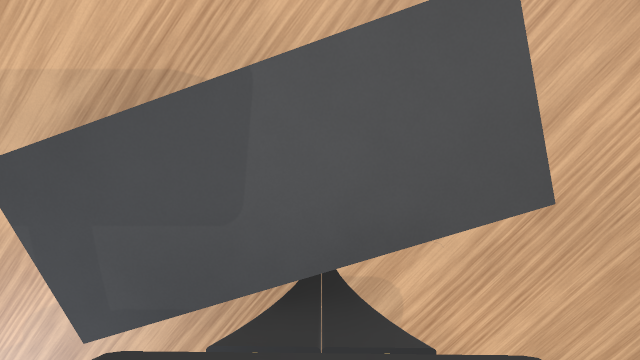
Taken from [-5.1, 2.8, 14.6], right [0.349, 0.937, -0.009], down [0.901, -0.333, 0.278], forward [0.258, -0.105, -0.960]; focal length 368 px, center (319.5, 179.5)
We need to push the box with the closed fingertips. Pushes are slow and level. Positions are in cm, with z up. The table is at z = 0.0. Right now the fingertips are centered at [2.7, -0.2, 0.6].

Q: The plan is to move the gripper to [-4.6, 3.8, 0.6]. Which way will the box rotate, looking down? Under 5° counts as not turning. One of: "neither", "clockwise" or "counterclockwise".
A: counterclockwise

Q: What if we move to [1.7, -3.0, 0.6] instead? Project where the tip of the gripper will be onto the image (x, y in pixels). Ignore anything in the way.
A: [252, 276]

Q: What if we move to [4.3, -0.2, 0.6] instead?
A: [334, 304]

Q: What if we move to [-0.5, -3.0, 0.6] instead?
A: [231, 231]

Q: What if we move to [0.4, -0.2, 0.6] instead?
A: [302, 227]

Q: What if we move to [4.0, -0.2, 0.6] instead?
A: [331, 299]

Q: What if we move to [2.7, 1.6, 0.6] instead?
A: [360, 262]

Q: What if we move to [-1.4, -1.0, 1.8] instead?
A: [260, 207]
